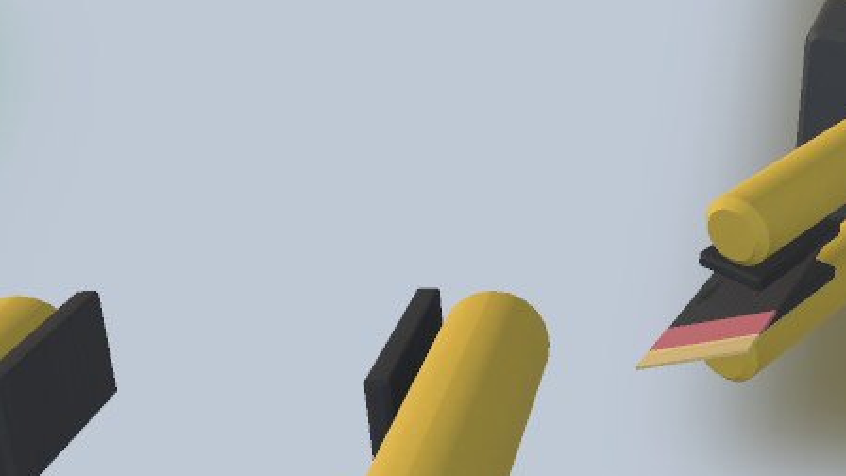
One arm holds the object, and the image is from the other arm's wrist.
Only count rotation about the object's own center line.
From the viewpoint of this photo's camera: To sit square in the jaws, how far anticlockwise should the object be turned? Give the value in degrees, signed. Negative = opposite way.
-27

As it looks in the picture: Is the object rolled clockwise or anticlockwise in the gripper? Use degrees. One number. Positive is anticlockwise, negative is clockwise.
27
